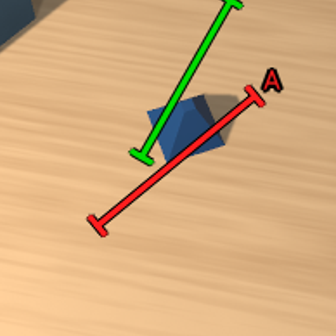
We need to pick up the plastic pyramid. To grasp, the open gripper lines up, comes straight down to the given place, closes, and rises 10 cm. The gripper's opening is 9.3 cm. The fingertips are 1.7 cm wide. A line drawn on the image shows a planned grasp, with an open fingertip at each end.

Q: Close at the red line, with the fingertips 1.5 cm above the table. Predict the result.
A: It slips out as the fingers close.
